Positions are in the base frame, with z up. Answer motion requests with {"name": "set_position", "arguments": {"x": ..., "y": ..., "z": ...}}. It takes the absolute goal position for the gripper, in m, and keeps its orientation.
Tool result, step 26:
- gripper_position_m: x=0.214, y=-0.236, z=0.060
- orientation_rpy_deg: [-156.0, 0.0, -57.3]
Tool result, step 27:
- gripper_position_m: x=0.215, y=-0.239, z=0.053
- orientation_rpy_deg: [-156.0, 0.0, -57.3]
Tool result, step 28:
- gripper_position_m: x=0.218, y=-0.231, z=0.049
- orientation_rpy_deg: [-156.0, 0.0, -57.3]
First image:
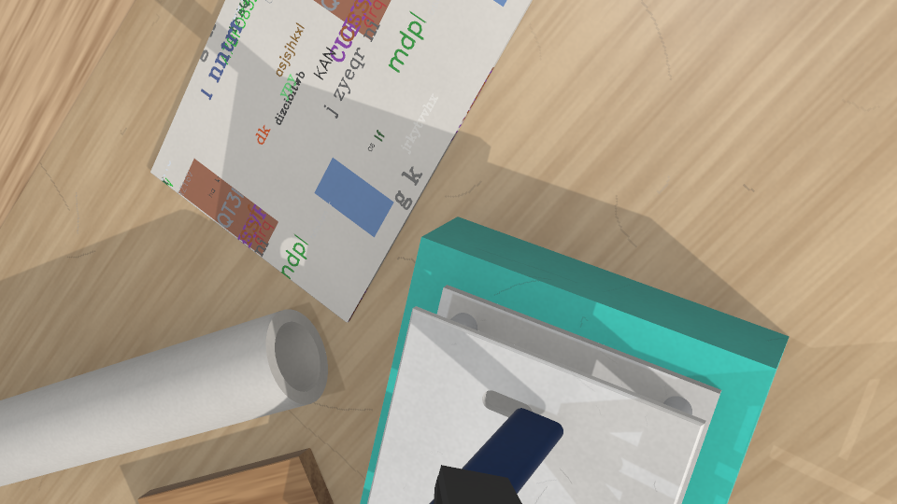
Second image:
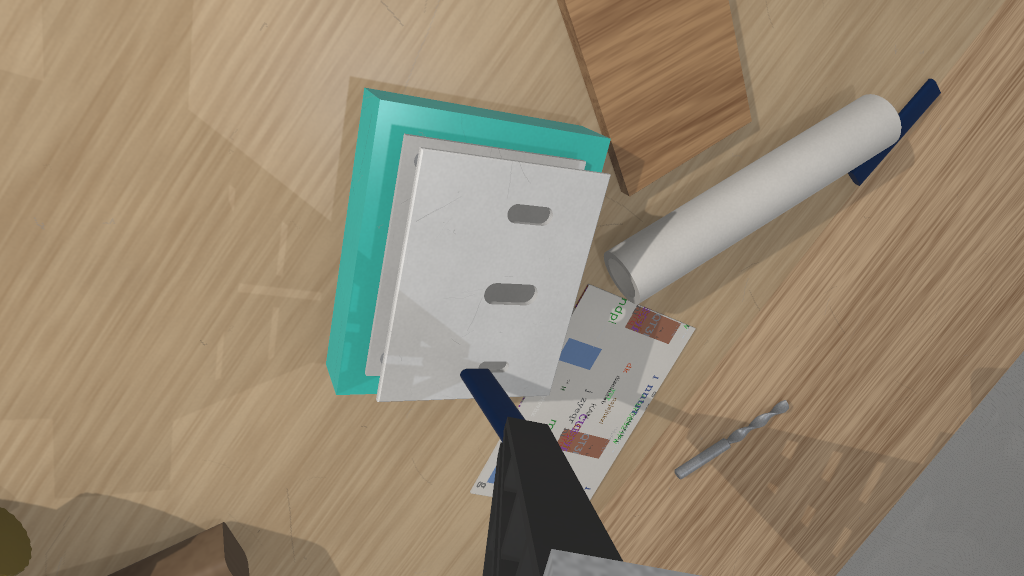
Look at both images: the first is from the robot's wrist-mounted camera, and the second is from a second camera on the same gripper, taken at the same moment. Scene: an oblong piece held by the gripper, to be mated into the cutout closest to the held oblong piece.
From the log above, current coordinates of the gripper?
x=0.218, y=-0.231, z=0.049
